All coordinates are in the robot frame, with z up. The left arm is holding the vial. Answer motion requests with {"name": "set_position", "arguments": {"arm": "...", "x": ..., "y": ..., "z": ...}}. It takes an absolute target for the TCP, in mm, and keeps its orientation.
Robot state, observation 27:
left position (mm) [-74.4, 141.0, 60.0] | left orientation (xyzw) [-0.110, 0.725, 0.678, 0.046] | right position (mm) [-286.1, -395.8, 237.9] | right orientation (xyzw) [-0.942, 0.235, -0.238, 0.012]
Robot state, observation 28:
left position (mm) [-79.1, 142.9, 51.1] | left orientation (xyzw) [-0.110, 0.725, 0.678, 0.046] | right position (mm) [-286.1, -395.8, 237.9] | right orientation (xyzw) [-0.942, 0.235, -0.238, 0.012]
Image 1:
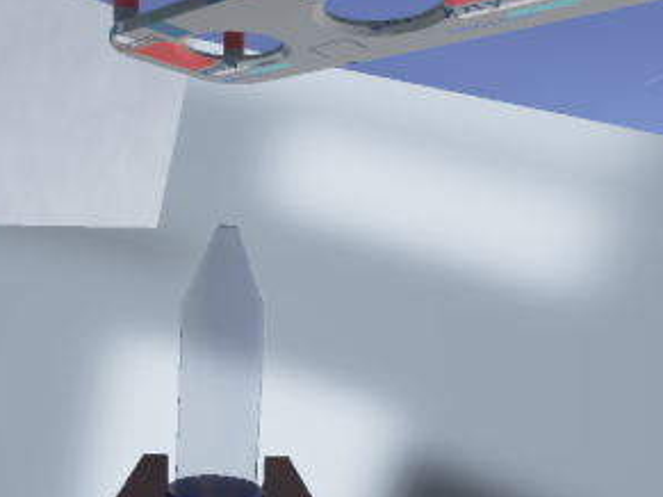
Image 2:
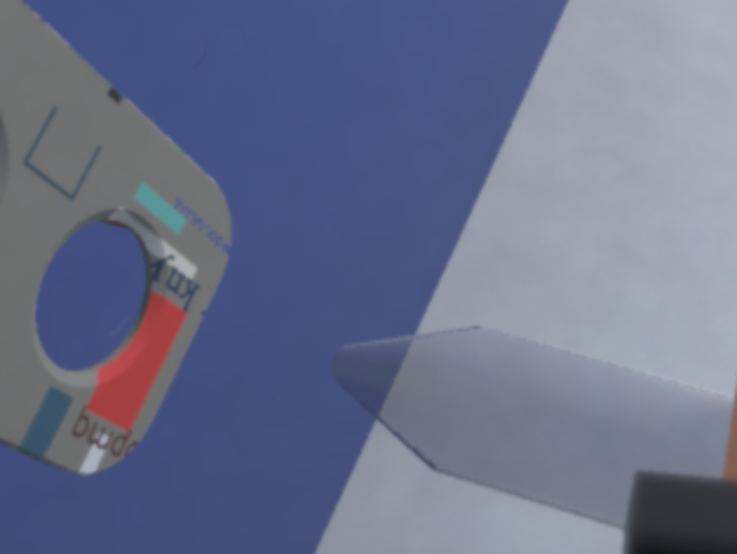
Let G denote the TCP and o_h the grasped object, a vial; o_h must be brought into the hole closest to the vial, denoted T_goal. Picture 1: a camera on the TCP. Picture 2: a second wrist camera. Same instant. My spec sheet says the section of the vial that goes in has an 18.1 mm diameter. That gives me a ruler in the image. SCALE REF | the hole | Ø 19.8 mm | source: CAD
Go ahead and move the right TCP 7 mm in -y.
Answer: {"name": "set_position", "arguments": {"arm": "right", "x": -286.1, "y": -402.8, "z": 237.9}}
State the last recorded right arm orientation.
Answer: [-0.942, 0.235, -0.238, 0.012]
